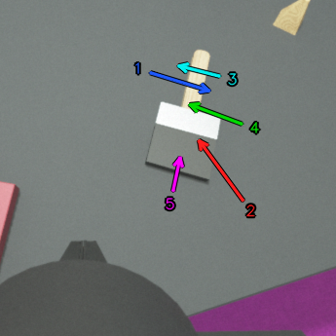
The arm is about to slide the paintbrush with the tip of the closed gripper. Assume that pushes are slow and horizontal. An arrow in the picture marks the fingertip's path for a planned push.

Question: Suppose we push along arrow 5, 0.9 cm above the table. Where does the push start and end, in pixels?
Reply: From (173, 190) to (180, 157)

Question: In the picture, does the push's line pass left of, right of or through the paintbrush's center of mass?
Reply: Through it

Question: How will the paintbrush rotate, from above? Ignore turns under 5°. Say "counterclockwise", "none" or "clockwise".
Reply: none
